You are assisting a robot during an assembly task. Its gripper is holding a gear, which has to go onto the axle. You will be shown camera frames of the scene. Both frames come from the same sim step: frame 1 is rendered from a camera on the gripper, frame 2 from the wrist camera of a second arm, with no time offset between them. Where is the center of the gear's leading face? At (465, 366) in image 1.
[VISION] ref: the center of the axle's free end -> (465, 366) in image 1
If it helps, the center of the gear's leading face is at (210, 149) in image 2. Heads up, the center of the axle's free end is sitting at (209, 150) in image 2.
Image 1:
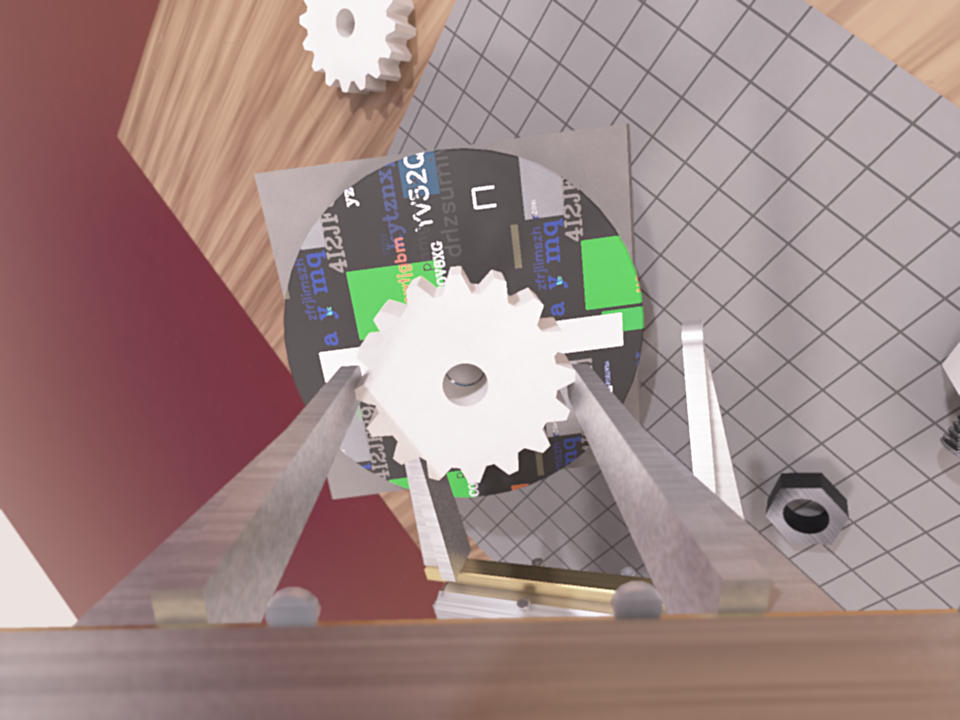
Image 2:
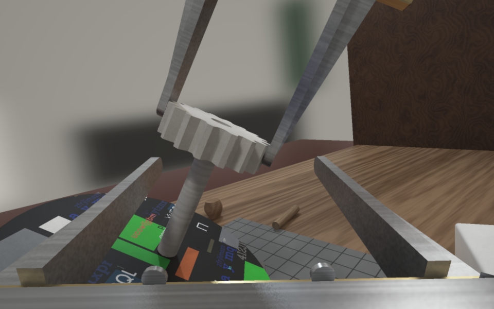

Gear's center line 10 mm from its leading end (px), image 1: (465, 377)
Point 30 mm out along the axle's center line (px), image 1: (465, 406)
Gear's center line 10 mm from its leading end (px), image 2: (217, 132)
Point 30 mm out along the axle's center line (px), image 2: (231, 98)
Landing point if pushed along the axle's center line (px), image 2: (209, 150)
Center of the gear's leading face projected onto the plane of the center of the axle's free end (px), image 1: (465, 366)
